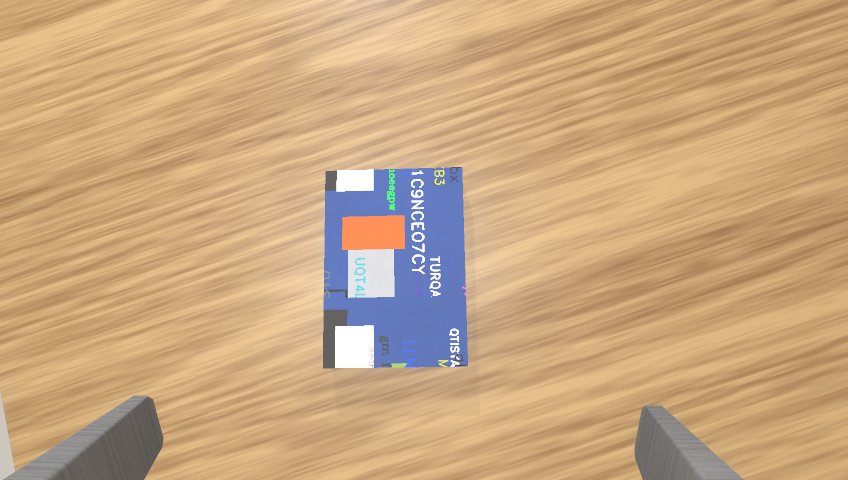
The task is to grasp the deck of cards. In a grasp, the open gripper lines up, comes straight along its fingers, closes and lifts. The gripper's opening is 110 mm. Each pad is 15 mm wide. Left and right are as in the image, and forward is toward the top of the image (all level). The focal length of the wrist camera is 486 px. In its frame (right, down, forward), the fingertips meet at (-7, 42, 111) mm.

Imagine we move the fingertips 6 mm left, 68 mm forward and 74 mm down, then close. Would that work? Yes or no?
No

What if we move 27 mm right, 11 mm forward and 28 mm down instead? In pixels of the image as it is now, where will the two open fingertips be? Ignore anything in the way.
(307, 360) and (693, 365)

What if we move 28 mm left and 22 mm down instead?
(107, 400) and (499, 408)

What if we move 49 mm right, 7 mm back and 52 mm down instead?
(390, 407) and (731, 414)

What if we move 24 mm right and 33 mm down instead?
(301, 395) and (677, 402)

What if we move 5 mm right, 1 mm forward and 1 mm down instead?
(184, 413) and (659, 423)

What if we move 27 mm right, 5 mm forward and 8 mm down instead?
(284, 394) and (740, 402)
